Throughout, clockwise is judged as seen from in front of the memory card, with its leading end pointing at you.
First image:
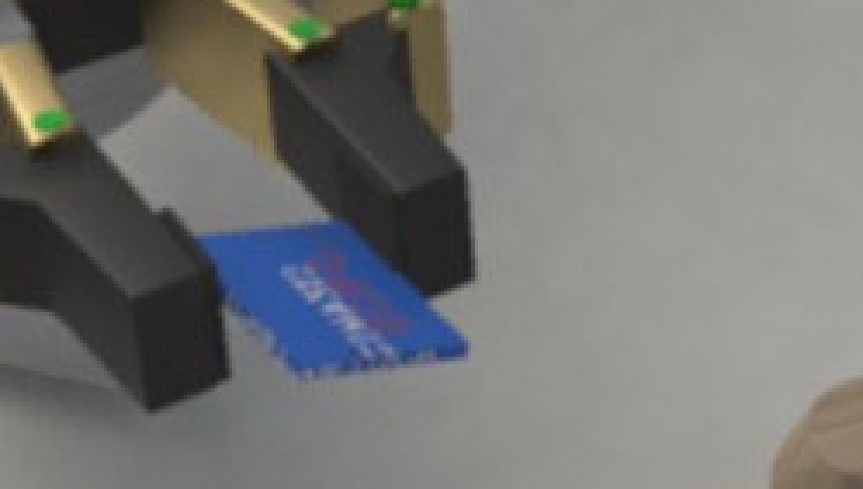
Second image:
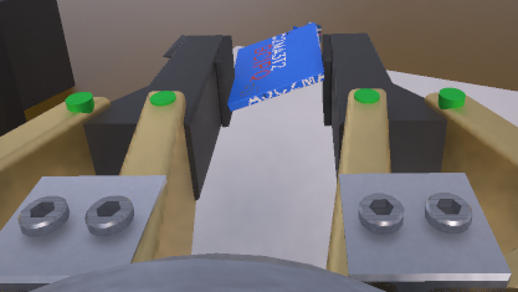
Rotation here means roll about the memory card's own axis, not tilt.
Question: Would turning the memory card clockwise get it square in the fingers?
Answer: No
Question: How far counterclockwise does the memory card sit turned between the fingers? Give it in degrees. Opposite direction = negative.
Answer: -19
